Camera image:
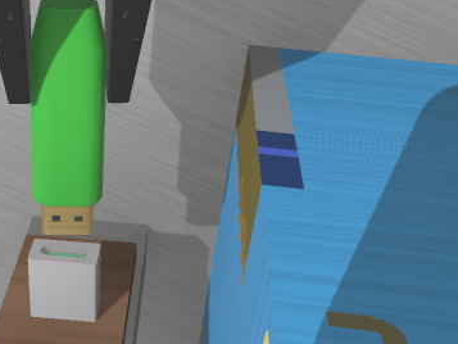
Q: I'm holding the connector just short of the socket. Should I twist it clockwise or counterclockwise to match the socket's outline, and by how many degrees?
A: Clockwise, 9 degrees.
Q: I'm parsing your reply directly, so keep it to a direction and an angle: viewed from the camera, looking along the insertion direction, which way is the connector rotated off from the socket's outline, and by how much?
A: counterclockwise 9°
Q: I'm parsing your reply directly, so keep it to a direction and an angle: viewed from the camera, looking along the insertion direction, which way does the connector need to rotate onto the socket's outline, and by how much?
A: clockwise 9°
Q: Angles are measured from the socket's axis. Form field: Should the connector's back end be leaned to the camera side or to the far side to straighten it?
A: The back end should be leaned 2° to the camera side.
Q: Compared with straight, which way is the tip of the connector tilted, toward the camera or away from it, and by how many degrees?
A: Toward the camera, 2°
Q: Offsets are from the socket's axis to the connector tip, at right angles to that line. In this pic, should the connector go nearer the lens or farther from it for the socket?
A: Farther
